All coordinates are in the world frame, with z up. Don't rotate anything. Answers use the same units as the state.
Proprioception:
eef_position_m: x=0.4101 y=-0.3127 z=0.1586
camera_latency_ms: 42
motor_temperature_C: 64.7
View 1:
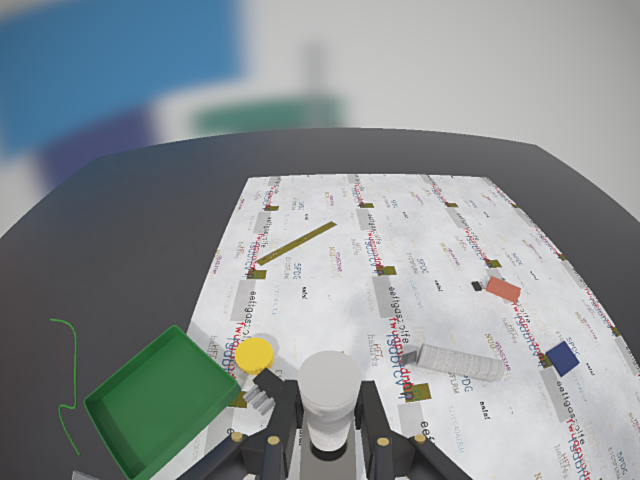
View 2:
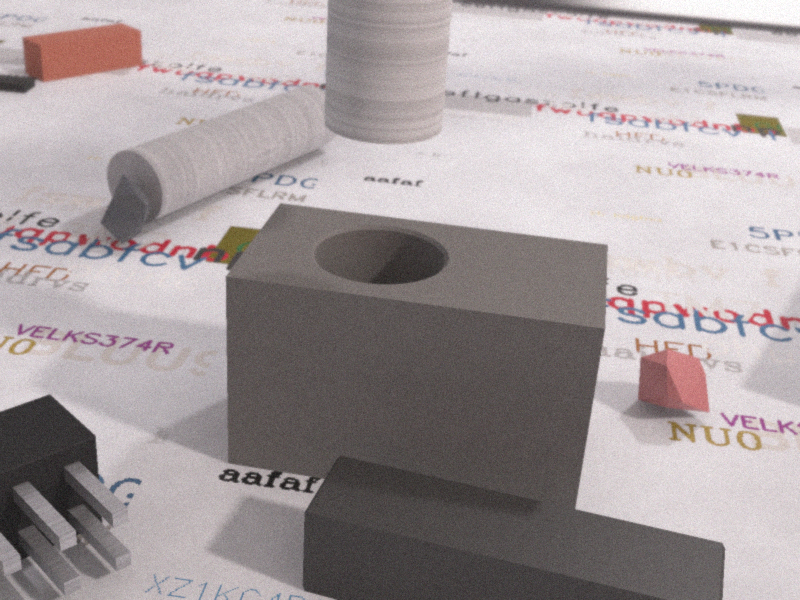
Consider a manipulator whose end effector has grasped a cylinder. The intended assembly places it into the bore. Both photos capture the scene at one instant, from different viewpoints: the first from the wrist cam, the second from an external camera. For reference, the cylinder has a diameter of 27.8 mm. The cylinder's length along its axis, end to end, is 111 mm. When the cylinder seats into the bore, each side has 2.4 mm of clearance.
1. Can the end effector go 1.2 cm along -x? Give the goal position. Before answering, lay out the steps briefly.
Now at x=0.4101 y=-0.3127 z=0.1586
Move by x=-0.0120 y=0.0000 z=0.0000
x: 0.4101 - 0.0120 = 0.3981
y: -0.3127 + 0.0000 = -0.3127
z: 0.1586 + 0.0000 = 0.1586
=> x=0.3981 y=-0.3127 z=0.1586
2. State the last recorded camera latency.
42 ms
